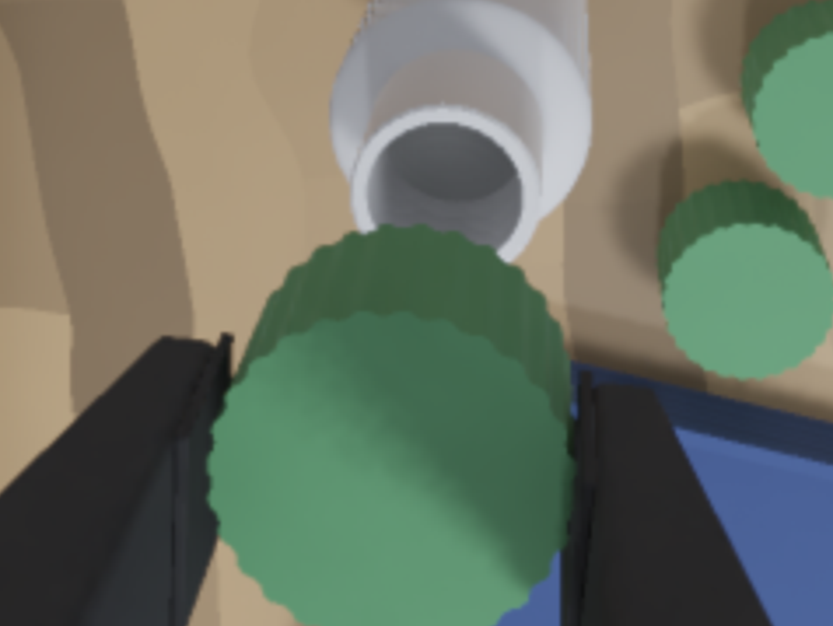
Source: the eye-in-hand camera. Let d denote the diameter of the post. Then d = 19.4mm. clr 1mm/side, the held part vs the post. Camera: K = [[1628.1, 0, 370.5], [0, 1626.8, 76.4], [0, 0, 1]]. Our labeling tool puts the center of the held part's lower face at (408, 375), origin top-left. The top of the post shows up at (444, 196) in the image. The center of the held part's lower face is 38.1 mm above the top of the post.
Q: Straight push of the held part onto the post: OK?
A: No. Swing the held part's back end 4° to the far side, pivoting on its leading end. Then slide it straight on.
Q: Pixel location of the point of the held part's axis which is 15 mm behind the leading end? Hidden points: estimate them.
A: (392, 466)
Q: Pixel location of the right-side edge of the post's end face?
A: (539, 215)
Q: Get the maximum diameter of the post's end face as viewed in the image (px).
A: 193 px
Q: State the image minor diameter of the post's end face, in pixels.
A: 178 px
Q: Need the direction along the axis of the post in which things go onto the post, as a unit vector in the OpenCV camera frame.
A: [0.11, -0.30, 0.95]
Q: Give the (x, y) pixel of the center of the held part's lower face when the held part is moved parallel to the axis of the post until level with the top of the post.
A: (443, 196)
